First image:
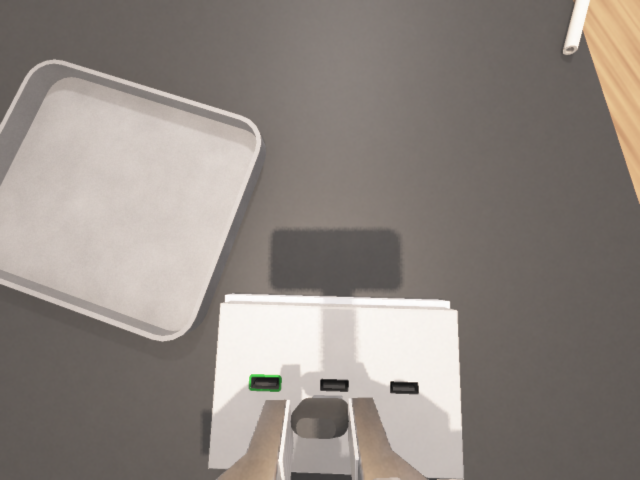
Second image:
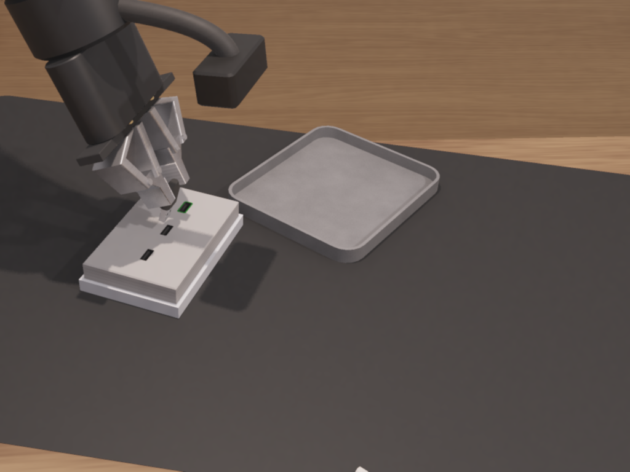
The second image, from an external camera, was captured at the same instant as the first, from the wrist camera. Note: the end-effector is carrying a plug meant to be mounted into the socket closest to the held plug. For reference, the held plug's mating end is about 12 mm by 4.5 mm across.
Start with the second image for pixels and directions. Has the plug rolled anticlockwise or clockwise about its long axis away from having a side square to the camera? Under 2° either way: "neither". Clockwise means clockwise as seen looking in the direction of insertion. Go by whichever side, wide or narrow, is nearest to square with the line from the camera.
Clockwise
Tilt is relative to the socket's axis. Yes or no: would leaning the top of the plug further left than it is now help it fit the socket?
yes
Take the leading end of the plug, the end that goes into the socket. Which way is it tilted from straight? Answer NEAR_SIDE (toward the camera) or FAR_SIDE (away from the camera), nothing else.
NEAR_SIDE
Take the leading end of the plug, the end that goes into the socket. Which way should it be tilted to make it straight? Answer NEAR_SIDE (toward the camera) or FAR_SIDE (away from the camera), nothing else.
FAR_SIDE
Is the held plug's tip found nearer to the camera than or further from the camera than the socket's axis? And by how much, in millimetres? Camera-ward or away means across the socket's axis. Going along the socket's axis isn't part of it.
4.0 mm further
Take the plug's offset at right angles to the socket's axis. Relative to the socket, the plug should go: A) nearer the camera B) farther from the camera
A
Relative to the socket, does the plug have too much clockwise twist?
No.
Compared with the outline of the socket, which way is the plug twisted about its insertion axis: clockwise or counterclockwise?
It's twisted counterclockwise.
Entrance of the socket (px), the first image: [334, 385]
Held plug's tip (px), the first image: [327, 401]
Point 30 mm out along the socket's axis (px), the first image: [338, 425]
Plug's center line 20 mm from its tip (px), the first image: [320, 417]
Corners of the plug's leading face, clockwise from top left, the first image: [313, 394], [342, 395], [342, 408], [313, 407]
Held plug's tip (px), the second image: [164, 217]
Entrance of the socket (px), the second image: [166, 230]
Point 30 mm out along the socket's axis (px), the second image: [165, 196]
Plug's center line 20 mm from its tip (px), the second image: [170, 194]
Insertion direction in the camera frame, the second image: [-0.06, 0.79, 0.61]
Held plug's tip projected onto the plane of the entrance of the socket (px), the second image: [164, 226]
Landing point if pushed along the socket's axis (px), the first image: [327, 392]
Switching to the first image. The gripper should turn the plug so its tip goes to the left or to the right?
So the tip goes to the left.
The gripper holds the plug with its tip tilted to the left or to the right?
The tip is tilted to the right.
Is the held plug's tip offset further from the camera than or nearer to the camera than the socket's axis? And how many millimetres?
2.7 mm further
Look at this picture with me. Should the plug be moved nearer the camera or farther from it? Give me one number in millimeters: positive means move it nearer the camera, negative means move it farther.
+2.7 mm
